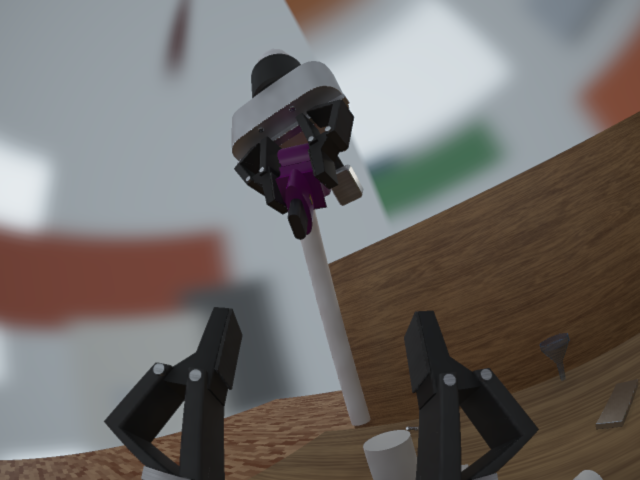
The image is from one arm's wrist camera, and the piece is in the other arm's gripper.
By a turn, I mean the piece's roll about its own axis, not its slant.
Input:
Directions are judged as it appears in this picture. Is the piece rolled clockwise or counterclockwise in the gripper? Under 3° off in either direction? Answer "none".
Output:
Clockwise
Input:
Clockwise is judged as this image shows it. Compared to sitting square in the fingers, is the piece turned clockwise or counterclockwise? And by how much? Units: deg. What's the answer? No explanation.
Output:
20° clockwise
